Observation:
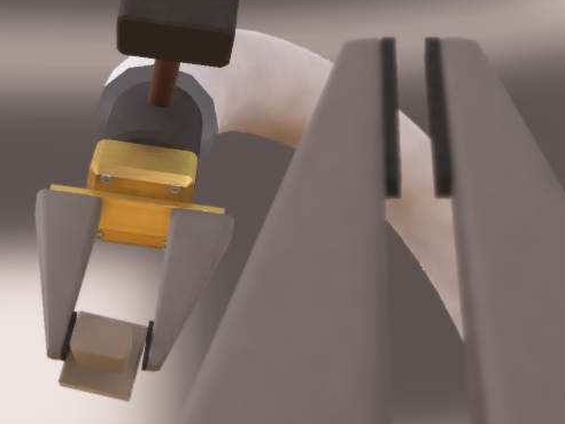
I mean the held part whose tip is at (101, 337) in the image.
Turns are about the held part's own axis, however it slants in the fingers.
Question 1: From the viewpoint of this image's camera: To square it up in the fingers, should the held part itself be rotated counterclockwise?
Yes
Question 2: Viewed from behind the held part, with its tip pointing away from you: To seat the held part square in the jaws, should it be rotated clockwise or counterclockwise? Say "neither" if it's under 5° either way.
Clockwise
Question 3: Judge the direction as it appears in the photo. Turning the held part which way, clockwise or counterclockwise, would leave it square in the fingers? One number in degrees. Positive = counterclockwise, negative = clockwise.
6
